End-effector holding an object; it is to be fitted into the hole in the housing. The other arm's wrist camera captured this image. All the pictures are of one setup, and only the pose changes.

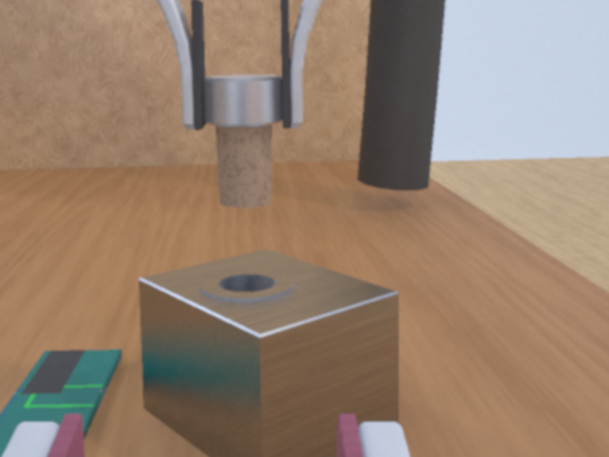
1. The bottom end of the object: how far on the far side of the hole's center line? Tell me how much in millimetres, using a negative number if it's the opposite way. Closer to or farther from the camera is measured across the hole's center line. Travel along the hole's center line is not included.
0
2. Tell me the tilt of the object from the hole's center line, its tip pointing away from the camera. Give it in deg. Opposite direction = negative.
0
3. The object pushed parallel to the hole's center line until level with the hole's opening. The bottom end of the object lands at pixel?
[246, 282]

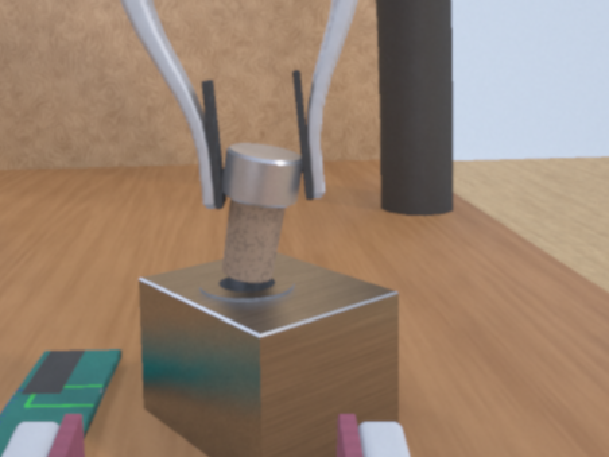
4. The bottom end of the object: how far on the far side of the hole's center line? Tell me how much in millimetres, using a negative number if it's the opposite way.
0
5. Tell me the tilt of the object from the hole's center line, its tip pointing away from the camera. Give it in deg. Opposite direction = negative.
4
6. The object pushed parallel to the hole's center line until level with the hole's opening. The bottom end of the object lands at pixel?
[247, 282]

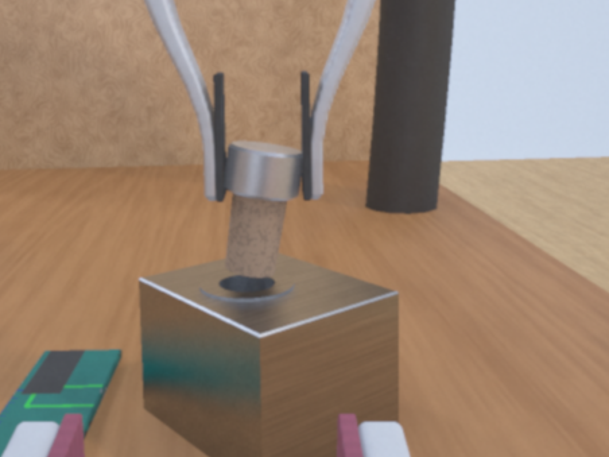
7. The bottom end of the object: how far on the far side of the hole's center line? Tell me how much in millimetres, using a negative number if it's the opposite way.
2
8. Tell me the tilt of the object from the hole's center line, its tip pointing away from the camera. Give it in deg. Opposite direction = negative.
0
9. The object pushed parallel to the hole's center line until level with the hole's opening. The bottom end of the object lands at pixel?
[250, 281]

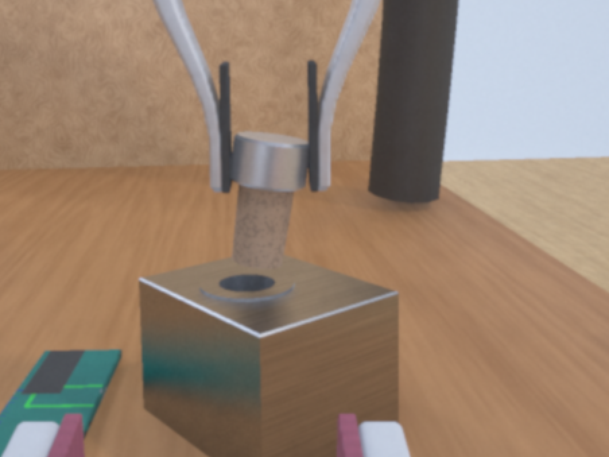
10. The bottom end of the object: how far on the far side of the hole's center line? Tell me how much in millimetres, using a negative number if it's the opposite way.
0
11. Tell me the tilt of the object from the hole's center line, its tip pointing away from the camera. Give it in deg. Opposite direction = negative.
0
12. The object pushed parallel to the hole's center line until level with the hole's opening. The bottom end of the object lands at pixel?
[257, 283]

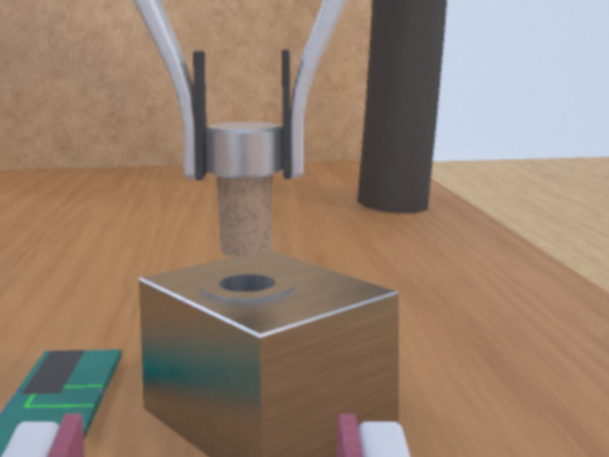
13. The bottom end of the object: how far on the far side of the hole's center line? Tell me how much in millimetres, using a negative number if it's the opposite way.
0
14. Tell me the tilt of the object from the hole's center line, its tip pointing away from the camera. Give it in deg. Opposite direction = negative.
0
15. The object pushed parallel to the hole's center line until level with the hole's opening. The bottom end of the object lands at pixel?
[246, 282]

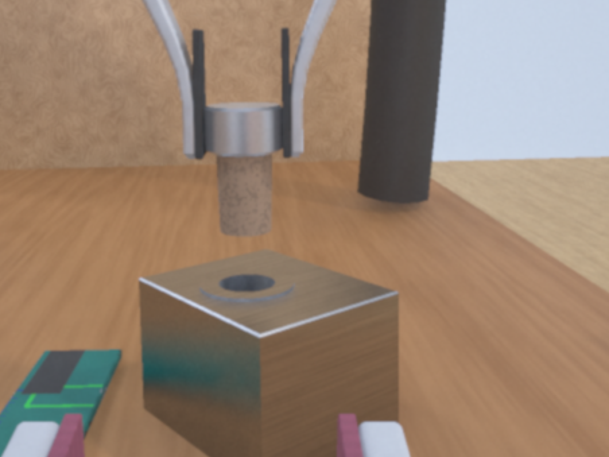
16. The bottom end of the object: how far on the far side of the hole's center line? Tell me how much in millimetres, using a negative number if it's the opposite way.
0
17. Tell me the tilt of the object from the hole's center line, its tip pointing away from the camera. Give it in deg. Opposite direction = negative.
0
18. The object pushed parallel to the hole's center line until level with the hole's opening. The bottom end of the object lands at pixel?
[246, 282]

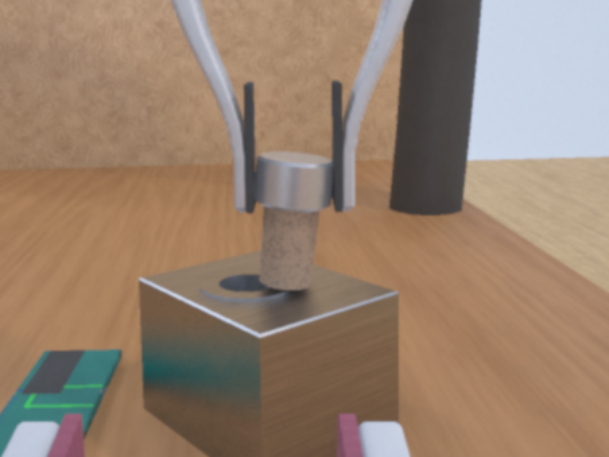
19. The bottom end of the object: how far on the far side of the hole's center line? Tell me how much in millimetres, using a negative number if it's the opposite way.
-2
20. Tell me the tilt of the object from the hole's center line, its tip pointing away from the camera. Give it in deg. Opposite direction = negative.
0
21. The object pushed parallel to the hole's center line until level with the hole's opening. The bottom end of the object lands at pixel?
[285, 284]

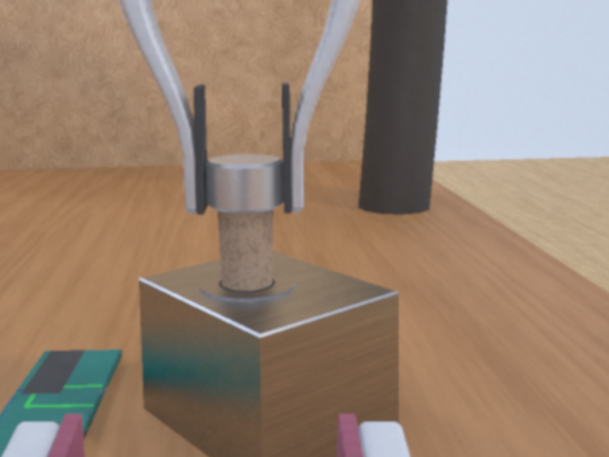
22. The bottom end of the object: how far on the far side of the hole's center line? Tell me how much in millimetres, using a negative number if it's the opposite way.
0
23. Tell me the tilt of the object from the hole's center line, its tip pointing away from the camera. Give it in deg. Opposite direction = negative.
0
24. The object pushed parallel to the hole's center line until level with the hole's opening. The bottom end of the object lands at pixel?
[246, 282]
